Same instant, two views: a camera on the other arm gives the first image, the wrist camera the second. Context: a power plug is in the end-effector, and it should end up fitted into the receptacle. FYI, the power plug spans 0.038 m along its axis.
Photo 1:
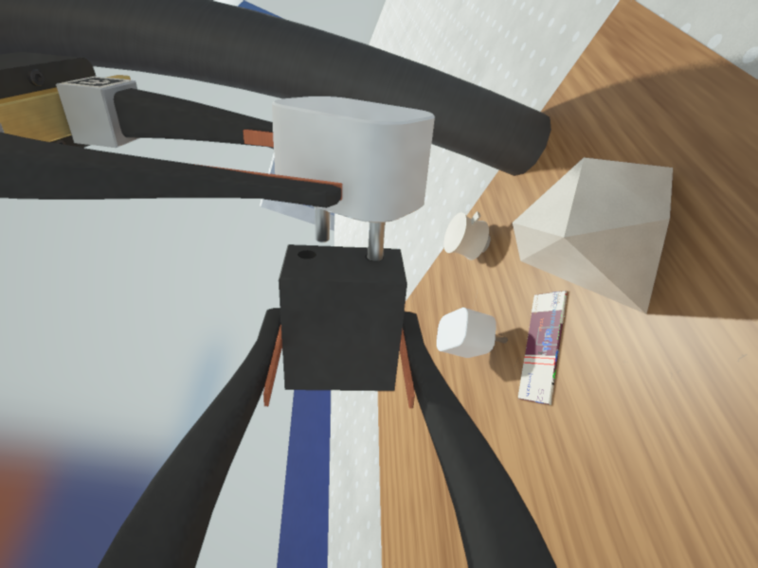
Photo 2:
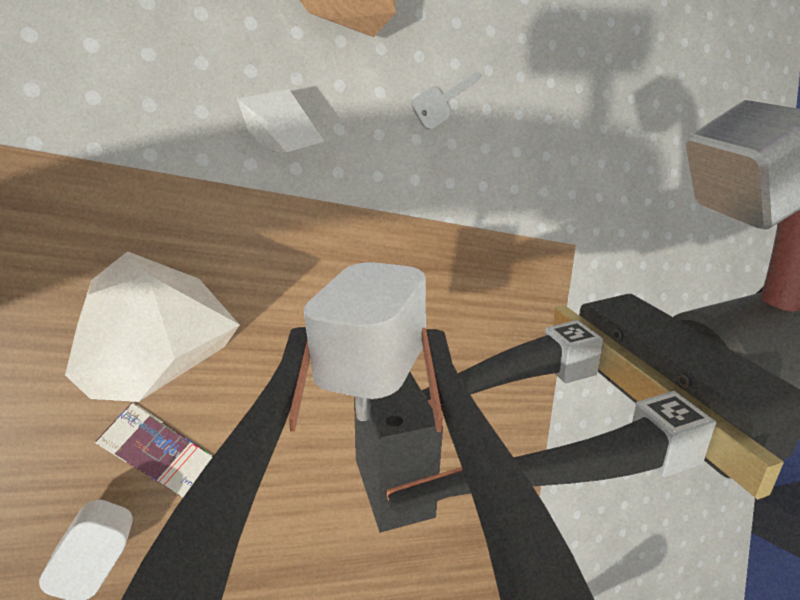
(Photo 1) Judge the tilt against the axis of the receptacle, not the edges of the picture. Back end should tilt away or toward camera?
toward

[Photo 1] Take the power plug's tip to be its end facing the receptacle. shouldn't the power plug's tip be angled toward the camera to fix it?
no

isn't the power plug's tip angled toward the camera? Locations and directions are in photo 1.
yes

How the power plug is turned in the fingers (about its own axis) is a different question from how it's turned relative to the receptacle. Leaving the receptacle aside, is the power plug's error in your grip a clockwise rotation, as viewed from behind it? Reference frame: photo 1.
Yes

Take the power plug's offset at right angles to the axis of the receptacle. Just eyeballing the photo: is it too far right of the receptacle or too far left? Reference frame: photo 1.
It's too far right.

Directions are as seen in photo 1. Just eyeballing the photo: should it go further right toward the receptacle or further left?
It should go further left.

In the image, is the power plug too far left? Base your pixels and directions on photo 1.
No

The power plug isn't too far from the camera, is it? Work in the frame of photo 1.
Yes, it is.

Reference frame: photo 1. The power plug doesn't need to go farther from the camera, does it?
No, it doesn't.

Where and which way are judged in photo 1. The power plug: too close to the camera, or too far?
Too far

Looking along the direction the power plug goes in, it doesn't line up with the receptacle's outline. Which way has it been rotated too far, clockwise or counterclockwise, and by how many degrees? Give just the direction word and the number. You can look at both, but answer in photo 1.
clockwise 37
